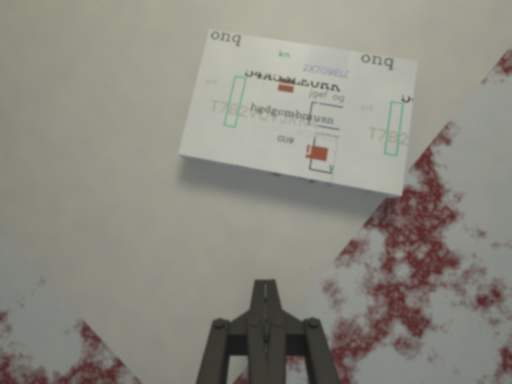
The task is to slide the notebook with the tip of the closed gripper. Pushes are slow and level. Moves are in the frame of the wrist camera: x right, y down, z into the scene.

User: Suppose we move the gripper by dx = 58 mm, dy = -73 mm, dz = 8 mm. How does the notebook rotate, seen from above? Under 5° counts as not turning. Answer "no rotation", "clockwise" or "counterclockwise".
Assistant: counterclockwise

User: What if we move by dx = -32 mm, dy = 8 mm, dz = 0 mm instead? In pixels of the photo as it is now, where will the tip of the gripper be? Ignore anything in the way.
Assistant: (210, 301)

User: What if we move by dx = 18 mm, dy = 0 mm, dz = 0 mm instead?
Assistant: (296, 288)
